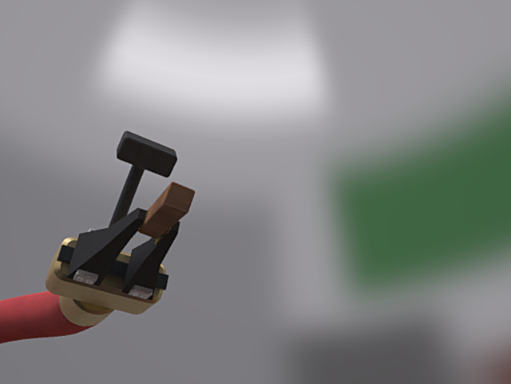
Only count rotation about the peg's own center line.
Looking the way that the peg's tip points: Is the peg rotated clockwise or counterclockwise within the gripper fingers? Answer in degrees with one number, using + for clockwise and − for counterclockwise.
-4
